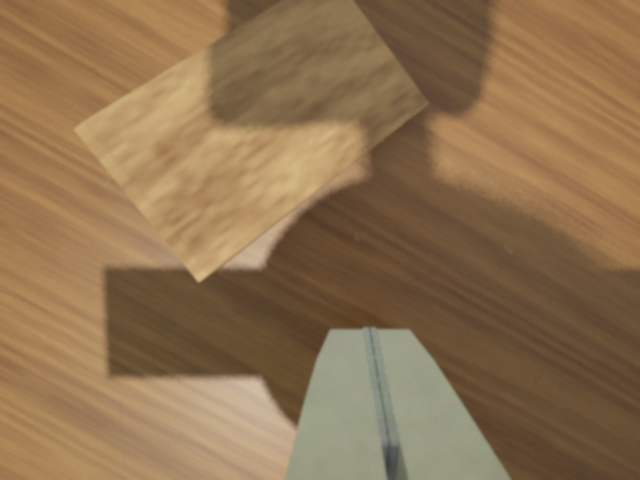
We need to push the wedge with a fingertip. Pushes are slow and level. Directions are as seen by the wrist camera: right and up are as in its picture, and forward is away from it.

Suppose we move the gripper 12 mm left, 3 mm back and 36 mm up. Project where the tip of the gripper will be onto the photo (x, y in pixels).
(308, 164)

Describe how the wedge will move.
It slides, and turns counterclockwise by about 10° (seen from above).
